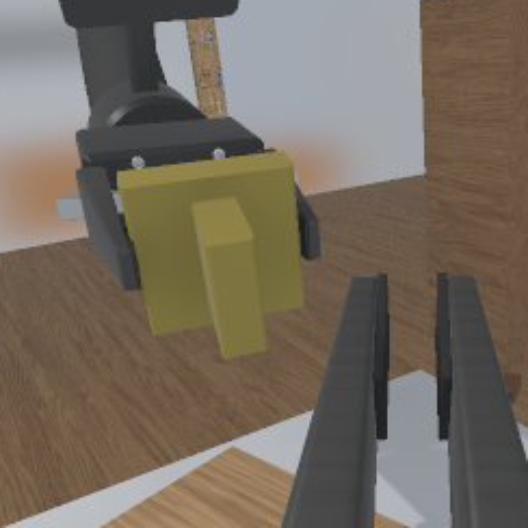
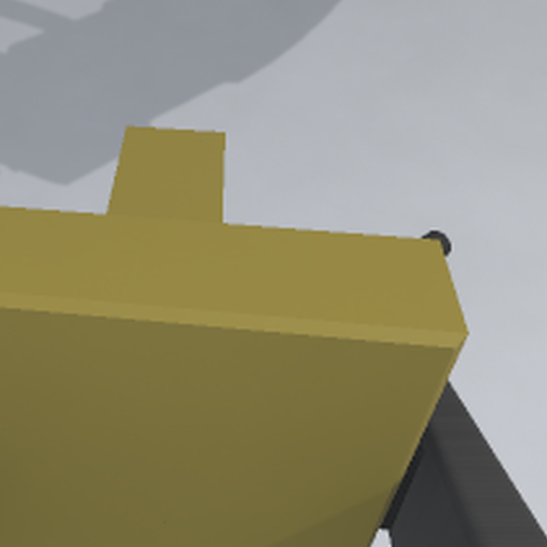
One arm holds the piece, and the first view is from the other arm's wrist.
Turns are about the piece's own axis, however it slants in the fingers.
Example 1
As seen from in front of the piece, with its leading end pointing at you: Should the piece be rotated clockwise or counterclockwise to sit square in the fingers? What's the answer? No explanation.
clockwise
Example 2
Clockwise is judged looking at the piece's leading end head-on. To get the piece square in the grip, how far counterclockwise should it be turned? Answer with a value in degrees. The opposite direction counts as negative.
-3
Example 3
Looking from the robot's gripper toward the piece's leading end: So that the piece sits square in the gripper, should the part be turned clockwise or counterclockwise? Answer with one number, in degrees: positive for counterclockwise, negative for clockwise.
3
